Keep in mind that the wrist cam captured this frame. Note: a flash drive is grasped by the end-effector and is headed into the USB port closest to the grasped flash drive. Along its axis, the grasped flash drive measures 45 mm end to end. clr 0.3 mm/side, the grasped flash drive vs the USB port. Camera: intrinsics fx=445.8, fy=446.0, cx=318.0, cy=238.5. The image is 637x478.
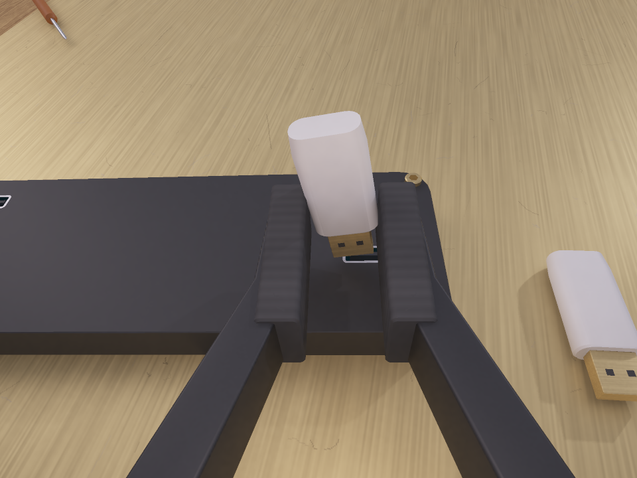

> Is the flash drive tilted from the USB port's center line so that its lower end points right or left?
right

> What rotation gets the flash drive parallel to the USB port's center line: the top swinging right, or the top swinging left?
right

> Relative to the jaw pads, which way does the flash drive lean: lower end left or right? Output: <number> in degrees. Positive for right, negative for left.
+9

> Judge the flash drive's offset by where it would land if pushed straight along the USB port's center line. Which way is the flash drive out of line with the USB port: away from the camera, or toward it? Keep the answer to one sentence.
It is out of line toward the camera.

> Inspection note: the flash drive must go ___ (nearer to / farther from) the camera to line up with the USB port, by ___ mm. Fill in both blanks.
Farther from, 2.0 mm

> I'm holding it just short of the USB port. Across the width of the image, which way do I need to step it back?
To the right.

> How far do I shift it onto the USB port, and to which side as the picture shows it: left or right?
3.7 mm to the right

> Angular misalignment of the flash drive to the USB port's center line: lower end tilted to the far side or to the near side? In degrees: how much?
far side, 1 degree

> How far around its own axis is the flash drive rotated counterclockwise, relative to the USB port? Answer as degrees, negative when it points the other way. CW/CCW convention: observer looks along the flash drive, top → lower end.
0
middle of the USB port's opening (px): (365, 254)
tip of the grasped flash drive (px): (353, 250)
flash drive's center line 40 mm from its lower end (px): (328, 144)
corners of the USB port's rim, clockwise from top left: (345, 248), (385, 247), (386, 260), (345, 261)
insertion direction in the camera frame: [0.05, 0.65, 0.76]
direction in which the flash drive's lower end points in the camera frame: [0.20, 0.63, 0.75]
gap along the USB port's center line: 0.44 cm
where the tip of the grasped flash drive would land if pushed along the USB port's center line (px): (353, 259)
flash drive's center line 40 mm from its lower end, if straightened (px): (354, 140)
